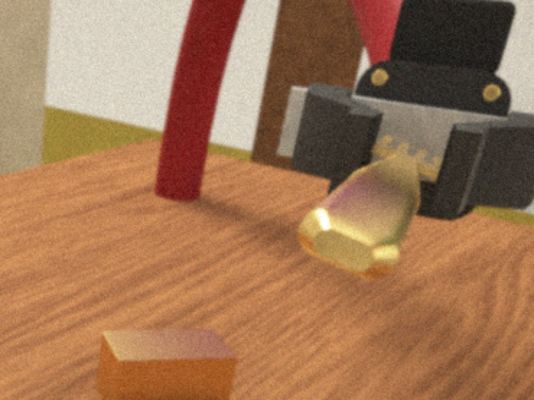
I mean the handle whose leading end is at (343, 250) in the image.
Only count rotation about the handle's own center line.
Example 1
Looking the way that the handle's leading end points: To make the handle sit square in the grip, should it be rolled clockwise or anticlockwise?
clockwise
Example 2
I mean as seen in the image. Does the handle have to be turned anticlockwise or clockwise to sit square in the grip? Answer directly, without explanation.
anticlockwise
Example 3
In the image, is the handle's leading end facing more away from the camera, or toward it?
toward
